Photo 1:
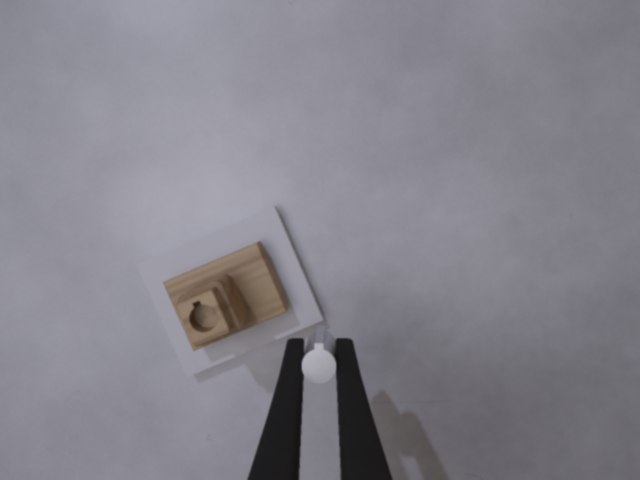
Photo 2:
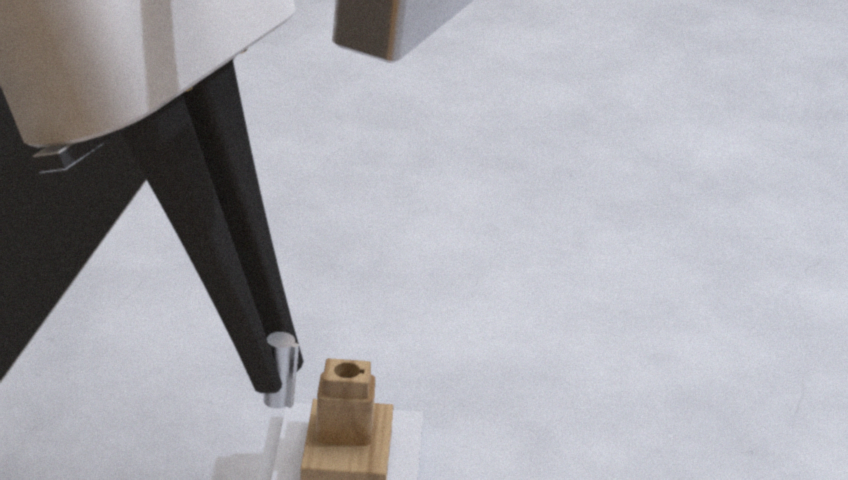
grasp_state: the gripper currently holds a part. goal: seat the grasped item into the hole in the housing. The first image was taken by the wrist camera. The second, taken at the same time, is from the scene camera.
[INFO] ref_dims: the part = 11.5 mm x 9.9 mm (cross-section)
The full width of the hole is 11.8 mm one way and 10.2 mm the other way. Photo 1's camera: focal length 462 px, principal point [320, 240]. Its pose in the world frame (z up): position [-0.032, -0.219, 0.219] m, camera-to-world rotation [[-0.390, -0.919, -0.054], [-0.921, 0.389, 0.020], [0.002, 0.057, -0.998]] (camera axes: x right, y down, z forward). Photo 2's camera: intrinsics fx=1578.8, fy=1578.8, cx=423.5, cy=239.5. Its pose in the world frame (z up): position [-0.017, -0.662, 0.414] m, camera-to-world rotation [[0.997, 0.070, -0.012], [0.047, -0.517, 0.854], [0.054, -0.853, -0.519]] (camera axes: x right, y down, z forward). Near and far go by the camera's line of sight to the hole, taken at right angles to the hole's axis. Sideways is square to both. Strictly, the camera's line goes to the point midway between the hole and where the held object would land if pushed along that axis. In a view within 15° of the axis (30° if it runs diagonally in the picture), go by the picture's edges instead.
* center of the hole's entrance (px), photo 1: [203, 318]
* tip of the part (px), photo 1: [321, 344]
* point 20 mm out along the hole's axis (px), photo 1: [188, 332]
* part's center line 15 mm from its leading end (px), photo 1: [320, 355]
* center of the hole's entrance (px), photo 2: [347, 370]
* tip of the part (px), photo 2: [276, 400]
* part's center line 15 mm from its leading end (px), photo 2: [279, 367]
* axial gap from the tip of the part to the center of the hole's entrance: 11.8 mm
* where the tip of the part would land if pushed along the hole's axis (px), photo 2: [276, 426]
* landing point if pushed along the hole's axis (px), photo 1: [321, 335]

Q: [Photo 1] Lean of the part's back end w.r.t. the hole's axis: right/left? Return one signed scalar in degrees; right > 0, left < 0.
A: -2.8

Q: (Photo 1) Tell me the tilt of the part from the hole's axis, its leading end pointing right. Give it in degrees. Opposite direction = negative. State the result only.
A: 2.8

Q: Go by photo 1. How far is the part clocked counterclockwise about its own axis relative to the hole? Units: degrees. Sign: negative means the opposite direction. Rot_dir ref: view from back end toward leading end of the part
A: -22.9

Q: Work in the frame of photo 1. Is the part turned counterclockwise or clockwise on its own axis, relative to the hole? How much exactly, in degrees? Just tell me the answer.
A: 22.9 deg clockwise

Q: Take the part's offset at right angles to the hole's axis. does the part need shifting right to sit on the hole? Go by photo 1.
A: no

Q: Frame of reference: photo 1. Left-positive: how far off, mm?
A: -42.0 mm

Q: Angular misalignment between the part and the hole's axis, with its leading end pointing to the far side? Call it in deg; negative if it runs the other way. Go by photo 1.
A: 1.5

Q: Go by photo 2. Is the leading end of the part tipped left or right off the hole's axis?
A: left

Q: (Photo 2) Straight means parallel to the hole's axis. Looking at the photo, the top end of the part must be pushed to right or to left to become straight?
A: left
